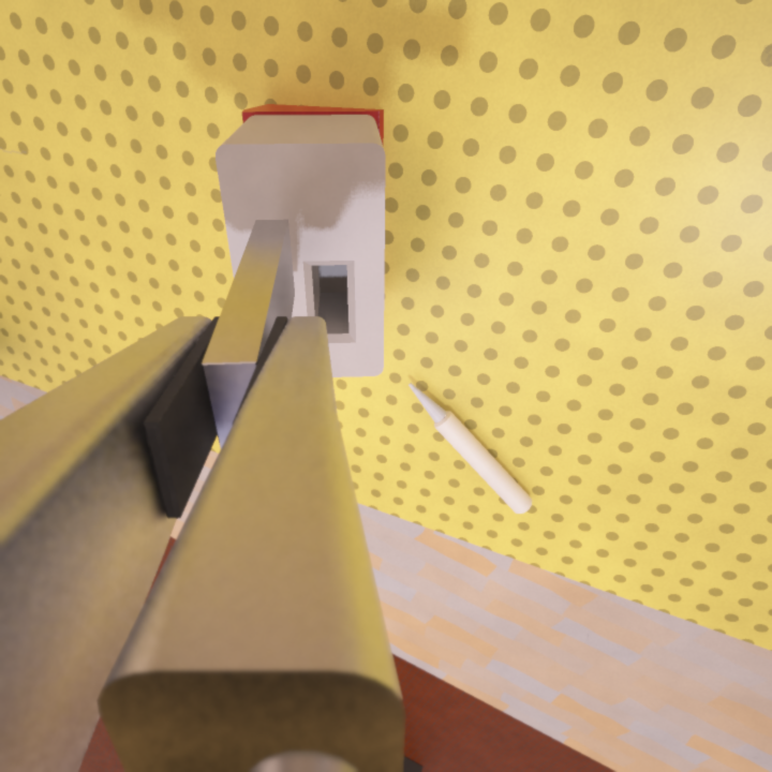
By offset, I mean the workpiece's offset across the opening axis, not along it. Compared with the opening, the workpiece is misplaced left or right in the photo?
Left

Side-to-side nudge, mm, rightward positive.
14.5 mm

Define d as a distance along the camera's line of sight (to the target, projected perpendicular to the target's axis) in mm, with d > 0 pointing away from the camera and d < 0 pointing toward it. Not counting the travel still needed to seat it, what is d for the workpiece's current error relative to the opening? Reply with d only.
-13.1

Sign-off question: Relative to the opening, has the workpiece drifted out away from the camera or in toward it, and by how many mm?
In toward the camera, 13.1 mm
